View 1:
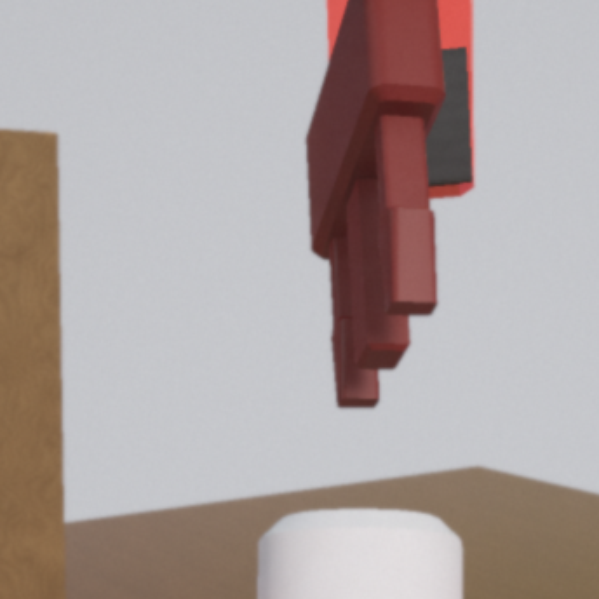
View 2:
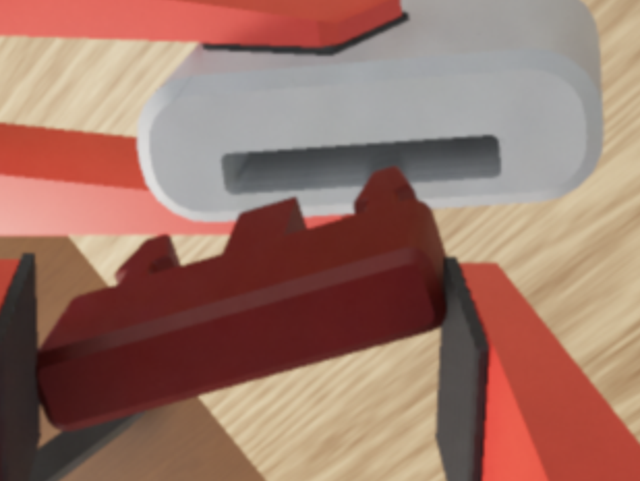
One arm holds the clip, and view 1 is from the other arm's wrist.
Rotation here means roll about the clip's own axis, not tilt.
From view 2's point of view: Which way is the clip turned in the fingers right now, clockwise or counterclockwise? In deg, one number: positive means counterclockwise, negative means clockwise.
+19.3
